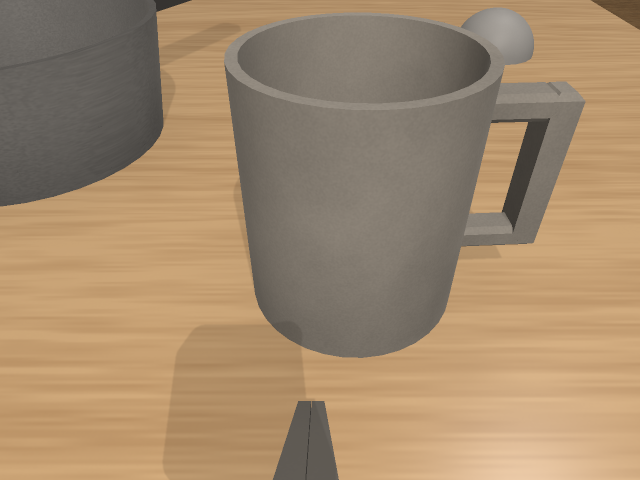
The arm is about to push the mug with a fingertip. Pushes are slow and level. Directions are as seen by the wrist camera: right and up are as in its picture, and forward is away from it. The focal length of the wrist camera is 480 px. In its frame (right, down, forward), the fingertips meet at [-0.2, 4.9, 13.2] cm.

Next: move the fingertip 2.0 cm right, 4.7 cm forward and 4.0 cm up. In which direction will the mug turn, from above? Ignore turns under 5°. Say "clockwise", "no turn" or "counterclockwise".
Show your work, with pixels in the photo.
The push goes from [311, 416] to [366, 263].
In the photo, it goes mostly up.
The center of mass is at [372, 199]. Projected to the push's height, it's at [368, 255].
The push's line passes through the center of mass.
Pushing up, through the center of mass, slides it with almost no turn.
Answer: no turn
